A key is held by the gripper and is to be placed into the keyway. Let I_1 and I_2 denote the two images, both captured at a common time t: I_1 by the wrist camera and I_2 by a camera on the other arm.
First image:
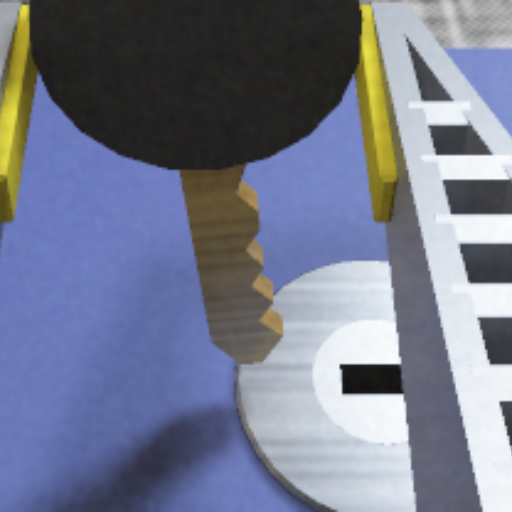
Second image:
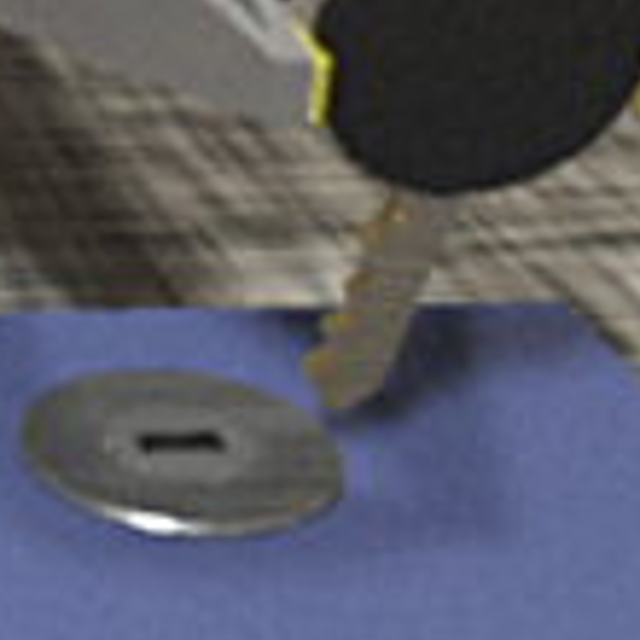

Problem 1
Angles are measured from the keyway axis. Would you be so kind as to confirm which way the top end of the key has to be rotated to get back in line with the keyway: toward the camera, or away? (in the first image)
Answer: Toward
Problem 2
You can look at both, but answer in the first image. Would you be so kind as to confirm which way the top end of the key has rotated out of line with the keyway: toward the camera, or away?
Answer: Away
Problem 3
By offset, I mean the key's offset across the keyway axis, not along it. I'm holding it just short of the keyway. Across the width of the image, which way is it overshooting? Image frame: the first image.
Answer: To the left.
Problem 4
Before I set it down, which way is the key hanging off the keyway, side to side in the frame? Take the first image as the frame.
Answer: Left
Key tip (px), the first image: (251,353)
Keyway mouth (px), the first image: (379,379)
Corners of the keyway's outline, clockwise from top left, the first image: (339,364), (416,364), (420,395), (342,395)
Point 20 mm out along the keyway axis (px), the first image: (401,248)
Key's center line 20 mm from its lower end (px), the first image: (221,179)
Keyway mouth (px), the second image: (180,442)
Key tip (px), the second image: (327,400)
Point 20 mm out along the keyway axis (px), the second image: (207,221)
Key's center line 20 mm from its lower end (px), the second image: (411,207)
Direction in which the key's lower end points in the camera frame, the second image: [-0.22, 0.80, 0.55]
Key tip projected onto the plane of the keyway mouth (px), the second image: (321,440)
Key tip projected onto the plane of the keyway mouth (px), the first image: (250,375)
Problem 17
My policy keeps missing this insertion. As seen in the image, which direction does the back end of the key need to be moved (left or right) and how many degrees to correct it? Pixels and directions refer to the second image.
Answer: Left, 12 degrees
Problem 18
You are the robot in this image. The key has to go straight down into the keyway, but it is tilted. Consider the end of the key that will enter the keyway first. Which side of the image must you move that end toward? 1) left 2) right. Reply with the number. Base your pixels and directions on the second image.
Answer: 2
